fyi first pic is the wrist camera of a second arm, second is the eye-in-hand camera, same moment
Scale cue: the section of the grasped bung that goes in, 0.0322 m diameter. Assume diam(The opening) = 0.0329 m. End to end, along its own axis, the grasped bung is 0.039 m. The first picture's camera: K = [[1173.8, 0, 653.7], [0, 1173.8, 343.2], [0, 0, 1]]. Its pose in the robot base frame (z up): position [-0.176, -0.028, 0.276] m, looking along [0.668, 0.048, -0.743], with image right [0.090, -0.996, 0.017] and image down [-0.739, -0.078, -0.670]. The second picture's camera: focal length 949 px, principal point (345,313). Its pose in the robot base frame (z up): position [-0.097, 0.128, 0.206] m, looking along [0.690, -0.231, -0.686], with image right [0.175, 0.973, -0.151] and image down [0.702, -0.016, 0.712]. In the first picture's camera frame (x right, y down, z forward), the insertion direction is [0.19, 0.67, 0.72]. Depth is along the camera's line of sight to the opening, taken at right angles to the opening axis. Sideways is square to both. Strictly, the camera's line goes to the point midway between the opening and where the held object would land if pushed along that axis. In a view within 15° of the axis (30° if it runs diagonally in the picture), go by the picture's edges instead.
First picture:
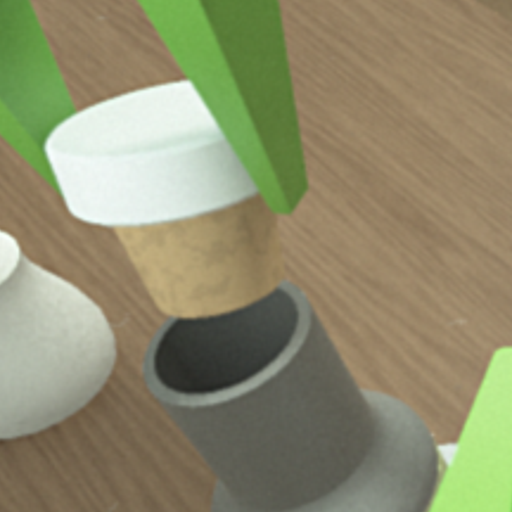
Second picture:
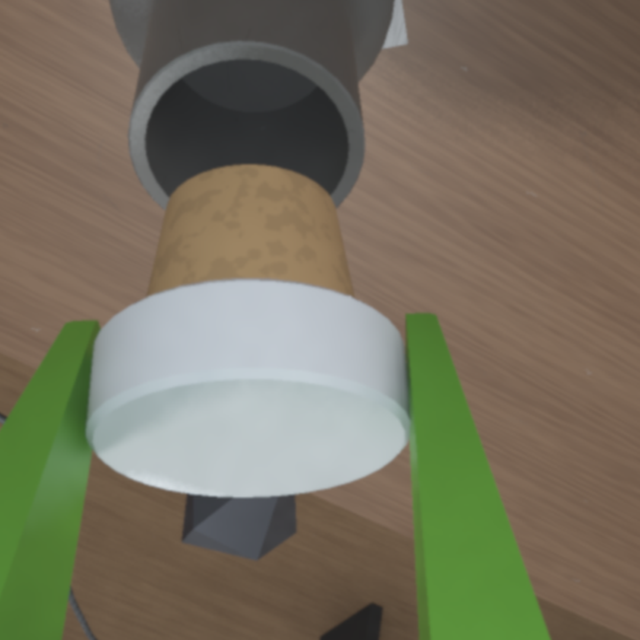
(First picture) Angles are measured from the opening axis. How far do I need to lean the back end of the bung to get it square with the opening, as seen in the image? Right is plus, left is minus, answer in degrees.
-12.7°

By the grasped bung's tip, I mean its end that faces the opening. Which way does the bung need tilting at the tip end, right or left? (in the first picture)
Right

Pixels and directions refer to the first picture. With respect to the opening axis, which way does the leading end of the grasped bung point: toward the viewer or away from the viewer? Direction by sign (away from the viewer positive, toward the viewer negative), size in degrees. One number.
-10.3

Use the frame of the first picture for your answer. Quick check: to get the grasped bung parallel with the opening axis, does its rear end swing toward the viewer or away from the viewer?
toward

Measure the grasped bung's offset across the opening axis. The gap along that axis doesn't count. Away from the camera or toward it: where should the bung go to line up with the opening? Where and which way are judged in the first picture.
Toward it

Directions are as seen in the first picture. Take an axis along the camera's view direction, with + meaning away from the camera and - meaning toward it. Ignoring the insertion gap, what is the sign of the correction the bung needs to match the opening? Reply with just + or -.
-
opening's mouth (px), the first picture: (226,337)
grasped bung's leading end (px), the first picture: (221,285)
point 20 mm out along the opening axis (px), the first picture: (182,271)
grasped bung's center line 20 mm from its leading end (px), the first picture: (192,201)
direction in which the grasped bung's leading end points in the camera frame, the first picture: [0.10, 0.85, 0.51]
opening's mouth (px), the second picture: (247,150)
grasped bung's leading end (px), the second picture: (251,218)
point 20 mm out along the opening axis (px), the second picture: (245,228)
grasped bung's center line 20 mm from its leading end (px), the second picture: (251,327)
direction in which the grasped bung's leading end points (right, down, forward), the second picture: [-0.05, -0.87, 0.49]
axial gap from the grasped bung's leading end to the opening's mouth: 9.1 mm
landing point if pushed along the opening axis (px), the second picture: (252,184)
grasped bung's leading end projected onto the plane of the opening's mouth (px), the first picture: (239,314)

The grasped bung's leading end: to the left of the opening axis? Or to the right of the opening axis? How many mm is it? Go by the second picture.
1.0 mm right

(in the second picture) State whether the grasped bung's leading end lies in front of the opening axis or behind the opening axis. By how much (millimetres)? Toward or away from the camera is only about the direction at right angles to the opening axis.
6.7 mm behind

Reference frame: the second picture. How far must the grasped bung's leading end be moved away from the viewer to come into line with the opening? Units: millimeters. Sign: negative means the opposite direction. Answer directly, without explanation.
-6.7
